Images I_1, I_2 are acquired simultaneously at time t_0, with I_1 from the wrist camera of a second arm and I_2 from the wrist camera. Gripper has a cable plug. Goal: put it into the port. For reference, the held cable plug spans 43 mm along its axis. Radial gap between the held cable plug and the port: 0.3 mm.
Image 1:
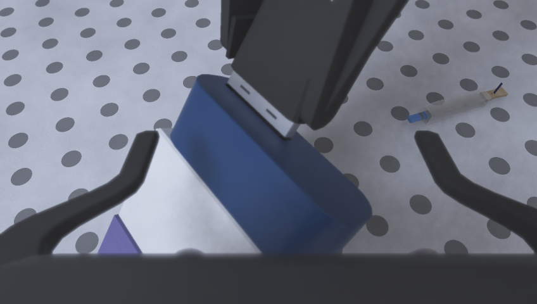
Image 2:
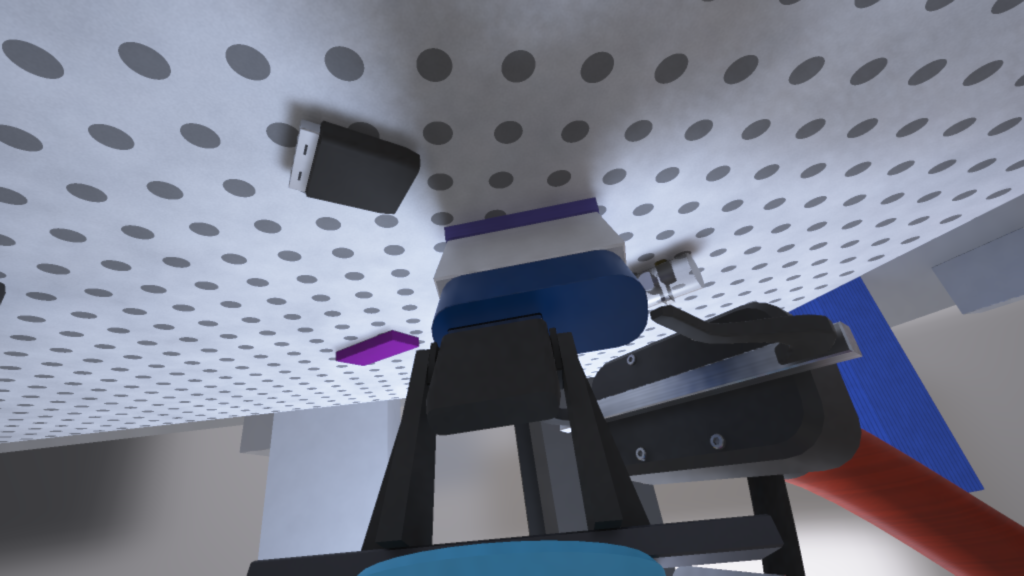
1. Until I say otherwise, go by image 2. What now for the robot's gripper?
It's lined up and straight, so push it straight in.
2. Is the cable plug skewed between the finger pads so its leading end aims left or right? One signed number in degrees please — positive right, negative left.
0
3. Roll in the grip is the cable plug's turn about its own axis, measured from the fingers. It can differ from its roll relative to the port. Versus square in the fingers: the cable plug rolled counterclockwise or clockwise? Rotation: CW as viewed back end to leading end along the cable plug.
Counterclockwise
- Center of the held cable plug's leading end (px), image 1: (258, 108)
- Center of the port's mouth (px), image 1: (256, 110)
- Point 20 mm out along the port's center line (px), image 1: (284, 63)
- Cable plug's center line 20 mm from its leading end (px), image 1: (285, 61)
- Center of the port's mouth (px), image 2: (495, 327)
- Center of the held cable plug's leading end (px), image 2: (495, 328)
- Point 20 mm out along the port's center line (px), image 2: (494, 359)
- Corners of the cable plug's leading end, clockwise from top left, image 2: (447, 330), (540, 314), (543, 326), (451, 342)
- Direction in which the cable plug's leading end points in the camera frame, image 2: [0.00, -0.42, 0.91]
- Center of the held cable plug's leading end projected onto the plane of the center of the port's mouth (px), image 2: (495, 326)
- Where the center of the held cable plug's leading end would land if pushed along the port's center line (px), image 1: (257, 110)
